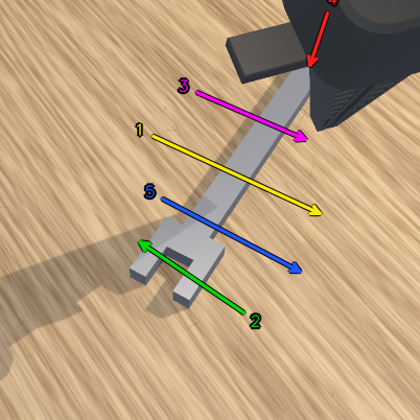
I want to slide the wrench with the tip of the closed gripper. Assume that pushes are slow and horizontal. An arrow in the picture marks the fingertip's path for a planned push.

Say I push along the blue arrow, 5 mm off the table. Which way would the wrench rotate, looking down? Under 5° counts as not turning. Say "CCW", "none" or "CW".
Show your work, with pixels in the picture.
The push goes from (162, 198) to (299, 271).
In the picture, it goes mostly right.
The center of mass is at (240, 171).
The push's line passes below the center of mass.
Pushing right, below the center of mass, turns it counterclockwise.
Answer: CCW
